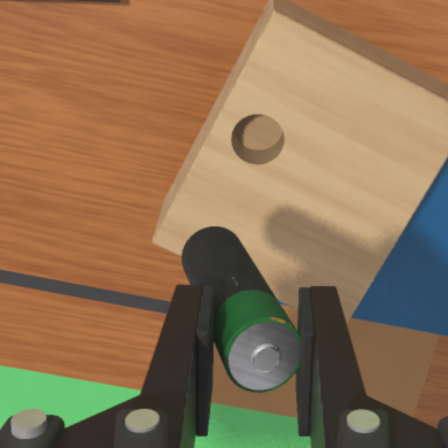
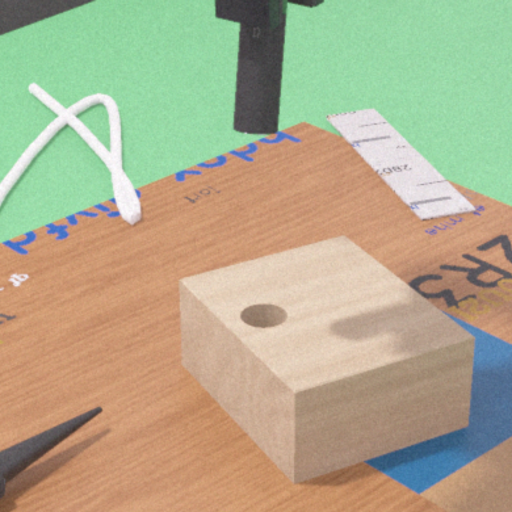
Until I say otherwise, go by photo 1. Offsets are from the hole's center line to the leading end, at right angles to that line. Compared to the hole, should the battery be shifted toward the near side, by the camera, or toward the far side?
Toward the near side, 4 mm.
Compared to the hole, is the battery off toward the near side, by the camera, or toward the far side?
Toward the far side, 4 mm.
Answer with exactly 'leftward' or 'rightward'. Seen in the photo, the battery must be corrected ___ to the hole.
rightward
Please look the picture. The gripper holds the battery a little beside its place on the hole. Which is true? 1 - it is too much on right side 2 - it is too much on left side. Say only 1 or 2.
2
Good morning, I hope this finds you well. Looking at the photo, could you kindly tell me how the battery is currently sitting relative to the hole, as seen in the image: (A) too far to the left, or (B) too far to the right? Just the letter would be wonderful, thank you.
A
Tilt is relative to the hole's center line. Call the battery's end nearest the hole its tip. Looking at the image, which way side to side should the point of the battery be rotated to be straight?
Right
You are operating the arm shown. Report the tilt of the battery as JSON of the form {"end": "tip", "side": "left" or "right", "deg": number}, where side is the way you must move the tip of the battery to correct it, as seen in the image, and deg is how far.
{"end": "tip", "side": "right", "deg": 14}
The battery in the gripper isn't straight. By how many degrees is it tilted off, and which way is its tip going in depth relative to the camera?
5°, tip away from the camera
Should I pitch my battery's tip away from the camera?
No.
